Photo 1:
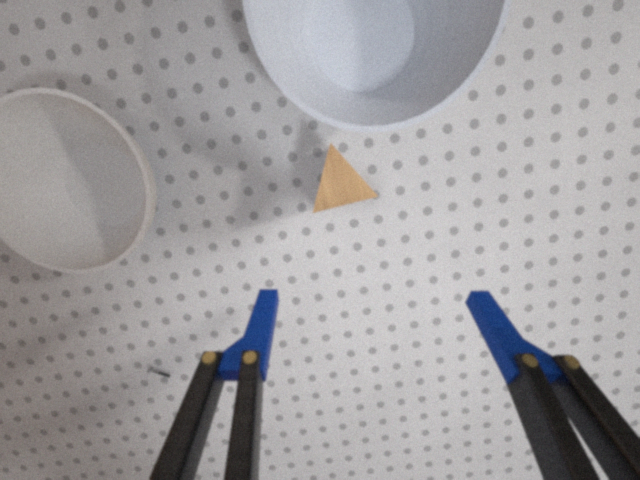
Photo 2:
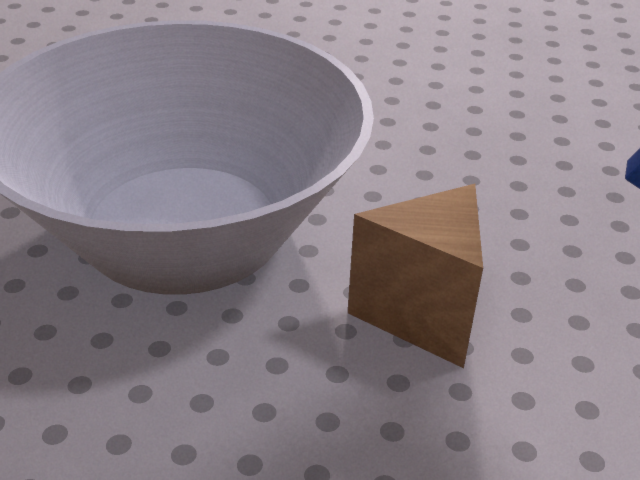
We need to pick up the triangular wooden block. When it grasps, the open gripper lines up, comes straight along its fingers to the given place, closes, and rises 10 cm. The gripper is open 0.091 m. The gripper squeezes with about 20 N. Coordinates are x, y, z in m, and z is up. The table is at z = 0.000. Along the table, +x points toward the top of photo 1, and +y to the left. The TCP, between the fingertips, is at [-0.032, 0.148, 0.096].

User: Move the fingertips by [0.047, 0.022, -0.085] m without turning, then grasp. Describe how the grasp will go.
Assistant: It's held firmly, and lifts cleanly.
